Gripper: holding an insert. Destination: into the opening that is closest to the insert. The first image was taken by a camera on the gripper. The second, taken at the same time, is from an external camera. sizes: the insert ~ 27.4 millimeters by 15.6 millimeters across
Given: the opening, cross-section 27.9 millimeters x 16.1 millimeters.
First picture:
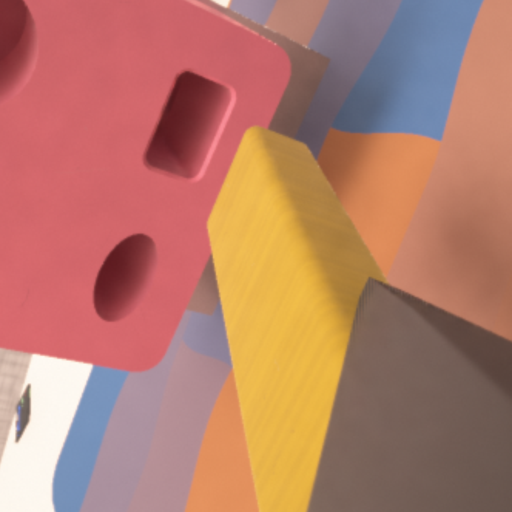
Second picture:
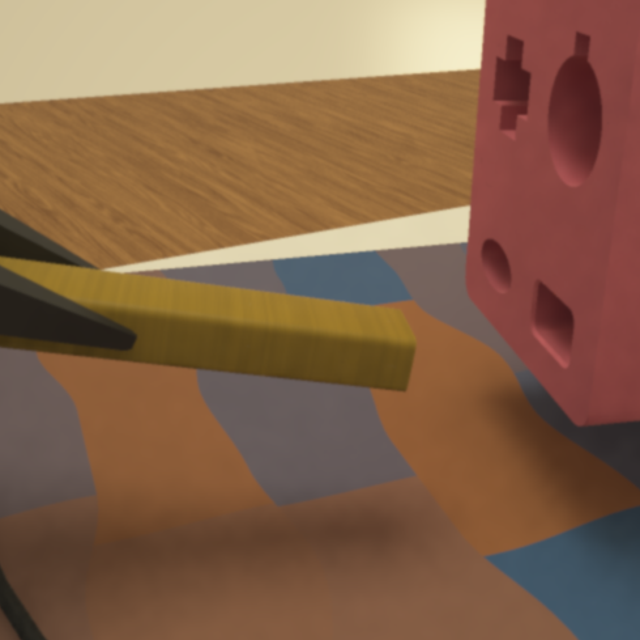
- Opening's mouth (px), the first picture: (189, 127)
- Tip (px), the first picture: (258, 189)
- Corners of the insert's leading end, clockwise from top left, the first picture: (249, 122), (313, 147), (265, 251), (203, 231)
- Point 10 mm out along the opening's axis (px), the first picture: (199, 138)
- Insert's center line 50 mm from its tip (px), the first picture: (298, 301)
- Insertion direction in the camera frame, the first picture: [-0.40, -0.42, 0.81]
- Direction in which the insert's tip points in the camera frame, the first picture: [-0.22, -0.45, 0.87]
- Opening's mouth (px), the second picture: (551, 322)
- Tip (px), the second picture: (402, 349)
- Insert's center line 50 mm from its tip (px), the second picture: (220, 327)
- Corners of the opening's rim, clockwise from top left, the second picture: (535, 279), (573, 315), (567, 368), (530, 328)
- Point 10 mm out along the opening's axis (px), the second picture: (518, 324)
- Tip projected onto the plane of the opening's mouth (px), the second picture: (549, 338)
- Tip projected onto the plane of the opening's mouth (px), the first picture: (206, 132)
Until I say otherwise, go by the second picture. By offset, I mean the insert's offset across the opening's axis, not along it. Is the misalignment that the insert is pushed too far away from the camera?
Yes
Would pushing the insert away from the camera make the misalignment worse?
Yes
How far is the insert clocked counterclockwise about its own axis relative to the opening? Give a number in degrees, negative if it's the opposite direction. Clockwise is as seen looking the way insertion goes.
3
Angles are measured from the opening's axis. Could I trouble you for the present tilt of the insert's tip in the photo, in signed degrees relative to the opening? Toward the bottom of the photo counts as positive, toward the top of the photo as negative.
+11°
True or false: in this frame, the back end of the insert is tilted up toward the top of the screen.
True
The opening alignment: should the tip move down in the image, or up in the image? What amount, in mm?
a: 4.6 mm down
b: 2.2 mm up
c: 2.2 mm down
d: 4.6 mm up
d
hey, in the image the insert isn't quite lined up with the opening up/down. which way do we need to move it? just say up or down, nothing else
up
